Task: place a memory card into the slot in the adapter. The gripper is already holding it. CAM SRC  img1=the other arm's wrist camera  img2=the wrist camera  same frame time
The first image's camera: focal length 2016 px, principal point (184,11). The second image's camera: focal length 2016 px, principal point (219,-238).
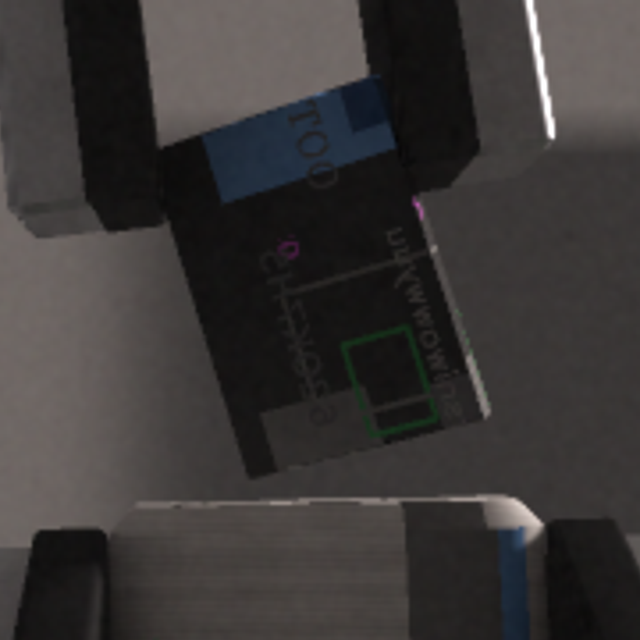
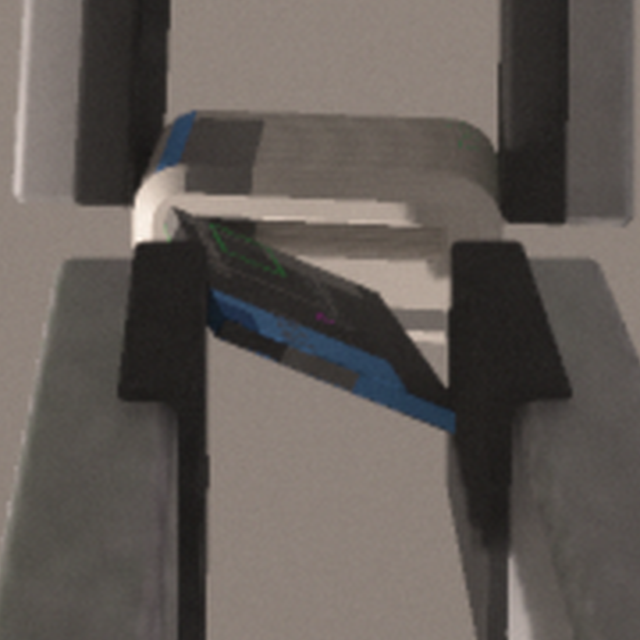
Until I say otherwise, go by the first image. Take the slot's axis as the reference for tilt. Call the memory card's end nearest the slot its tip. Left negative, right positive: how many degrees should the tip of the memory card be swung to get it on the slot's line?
-16°
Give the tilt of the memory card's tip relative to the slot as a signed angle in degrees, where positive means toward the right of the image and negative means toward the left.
+16°
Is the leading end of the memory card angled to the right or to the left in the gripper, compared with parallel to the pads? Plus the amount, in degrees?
10° right
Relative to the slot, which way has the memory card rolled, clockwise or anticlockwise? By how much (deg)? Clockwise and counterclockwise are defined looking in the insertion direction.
26° clockwise
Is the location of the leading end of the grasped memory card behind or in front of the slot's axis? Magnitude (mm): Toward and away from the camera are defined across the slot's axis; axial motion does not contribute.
0.5 mm behind
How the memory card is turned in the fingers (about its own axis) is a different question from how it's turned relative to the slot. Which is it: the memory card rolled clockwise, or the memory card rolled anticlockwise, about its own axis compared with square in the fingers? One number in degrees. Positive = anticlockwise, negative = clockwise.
-26
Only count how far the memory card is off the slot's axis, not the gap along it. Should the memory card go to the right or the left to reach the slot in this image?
The left
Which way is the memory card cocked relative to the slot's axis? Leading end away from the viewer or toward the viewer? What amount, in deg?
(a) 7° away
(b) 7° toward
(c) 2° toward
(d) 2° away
a
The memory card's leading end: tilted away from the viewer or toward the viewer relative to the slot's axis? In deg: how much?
7° away
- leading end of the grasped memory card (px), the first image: (367,448)
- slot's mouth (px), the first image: (316,502)
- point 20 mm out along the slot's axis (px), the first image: (308,280)
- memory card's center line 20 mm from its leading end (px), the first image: (300,237)
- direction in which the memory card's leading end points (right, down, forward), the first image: [0.30, 0.95, -0.11]
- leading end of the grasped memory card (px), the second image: (271,257)
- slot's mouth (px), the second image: (321,238)
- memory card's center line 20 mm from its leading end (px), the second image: (312,327)
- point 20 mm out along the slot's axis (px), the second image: (307,325)
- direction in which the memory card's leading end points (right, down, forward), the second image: [-0.17, -0.08, 0.98]
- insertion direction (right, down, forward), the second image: [0.11, -0.18, 0.98]
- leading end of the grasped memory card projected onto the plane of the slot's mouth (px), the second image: (275,239)
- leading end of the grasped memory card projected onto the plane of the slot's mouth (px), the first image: (369,501)
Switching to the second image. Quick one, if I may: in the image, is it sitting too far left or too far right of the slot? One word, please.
left
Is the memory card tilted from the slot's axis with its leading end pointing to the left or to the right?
left
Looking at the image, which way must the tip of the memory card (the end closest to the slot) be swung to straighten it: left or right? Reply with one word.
right
